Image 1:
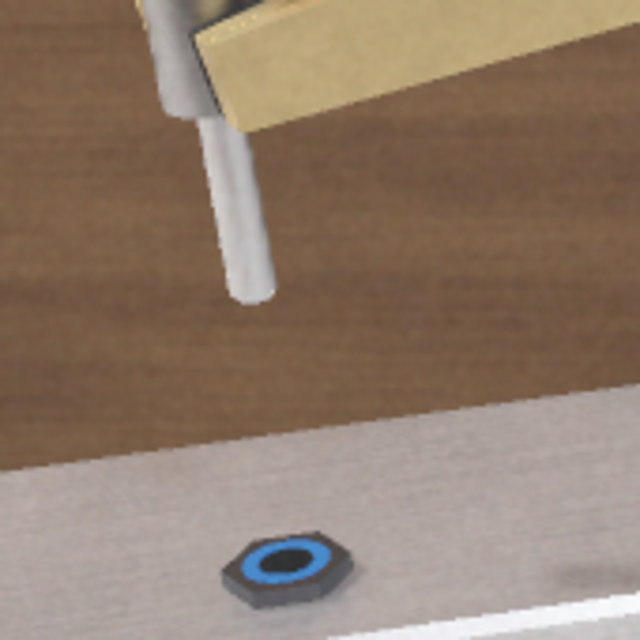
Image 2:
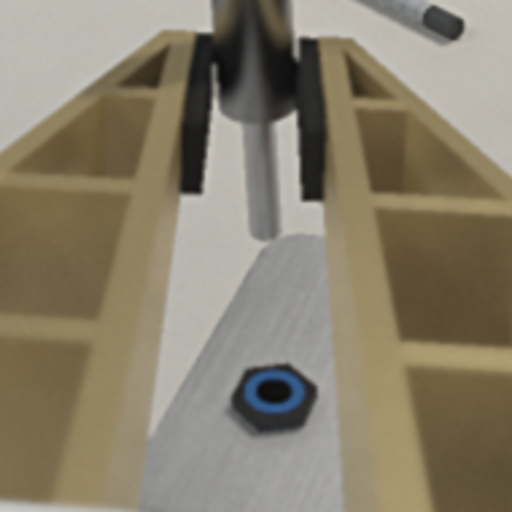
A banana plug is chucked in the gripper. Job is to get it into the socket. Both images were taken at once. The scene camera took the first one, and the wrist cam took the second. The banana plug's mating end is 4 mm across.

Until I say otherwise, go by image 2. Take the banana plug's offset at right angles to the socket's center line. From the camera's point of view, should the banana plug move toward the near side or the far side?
Toward the far side.
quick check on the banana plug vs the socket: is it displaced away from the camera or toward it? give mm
toward the camera, 1.4 mm
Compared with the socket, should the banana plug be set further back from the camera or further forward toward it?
Further back
